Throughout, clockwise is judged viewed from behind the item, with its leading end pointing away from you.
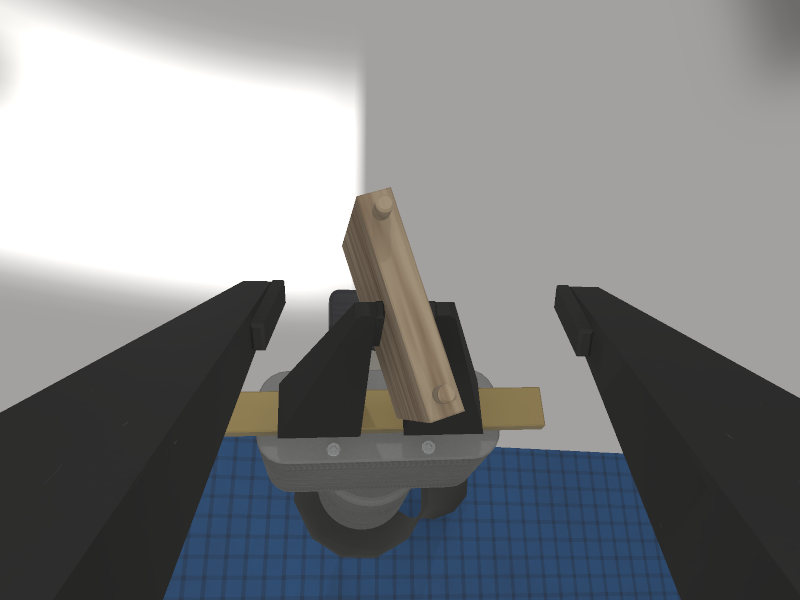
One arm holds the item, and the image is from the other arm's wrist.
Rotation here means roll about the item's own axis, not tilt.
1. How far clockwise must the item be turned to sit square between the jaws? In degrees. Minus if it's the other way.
-17
